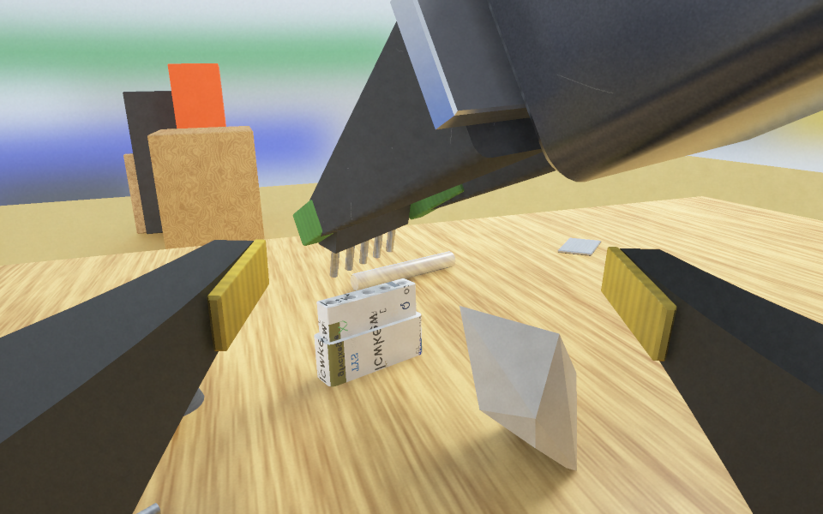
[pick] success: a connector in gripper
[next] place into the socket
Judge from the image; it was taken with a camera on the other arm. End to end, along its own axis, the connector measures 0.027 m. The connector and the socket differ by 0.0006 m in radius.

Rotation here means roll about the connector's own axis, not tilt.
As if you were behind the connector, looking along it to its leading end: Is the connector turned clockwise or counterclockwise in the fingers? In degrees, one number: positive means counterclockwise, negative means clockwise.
12
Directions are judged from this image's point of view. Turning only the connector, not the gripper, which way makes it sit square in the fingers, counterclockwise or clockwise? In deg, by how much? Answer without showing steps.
12° clockwise
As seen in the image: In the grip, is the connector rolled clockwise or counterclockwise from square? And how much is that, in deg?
12° counterclockwise
